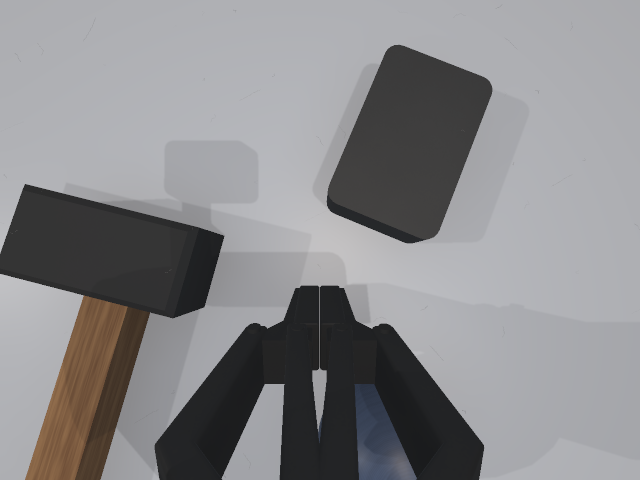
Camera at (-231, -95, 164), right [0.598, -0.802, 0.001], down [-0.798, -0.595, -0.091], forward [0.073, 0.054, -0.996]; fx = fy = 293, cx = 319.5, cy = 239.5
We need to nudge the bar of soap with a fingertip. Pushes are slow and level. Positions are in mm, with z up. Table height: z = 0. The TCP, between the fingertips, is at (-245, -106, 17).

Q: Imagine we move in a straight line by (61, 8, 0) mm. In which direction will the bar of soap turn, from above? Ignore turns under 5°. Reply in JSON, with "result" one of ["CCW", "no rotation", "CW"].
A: {"result": "no rotation"}

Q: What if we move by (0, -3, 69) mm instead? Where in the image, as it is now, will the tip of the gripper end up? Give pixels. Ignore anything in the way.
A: (327, 344)
